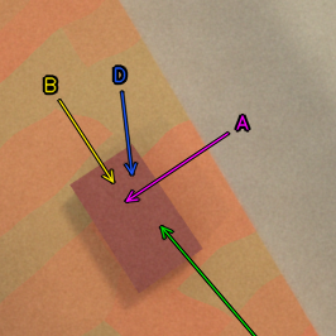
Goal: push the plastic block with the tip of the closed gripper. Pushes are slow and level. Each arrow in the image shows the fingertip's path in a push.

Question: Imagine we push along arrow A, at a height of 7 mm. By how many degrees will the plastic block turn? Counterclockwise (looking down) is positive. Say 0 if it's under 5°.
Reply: 22
